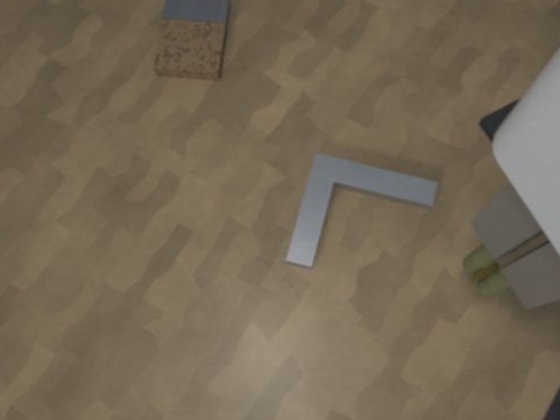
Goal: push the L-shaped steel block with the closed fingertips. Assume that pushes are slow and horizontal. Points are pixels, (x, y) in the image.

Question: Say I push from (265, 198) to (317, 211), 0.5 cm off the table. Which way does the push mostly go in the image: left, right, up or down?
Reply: right

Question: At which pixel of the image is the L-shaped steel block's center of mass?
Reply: (347, 198)

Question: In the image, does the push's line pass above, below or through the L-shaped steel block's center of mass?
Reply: Below it

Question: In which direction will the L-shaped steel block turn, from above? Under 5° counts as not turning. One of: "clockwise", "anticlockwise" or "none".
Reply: anticlockwise
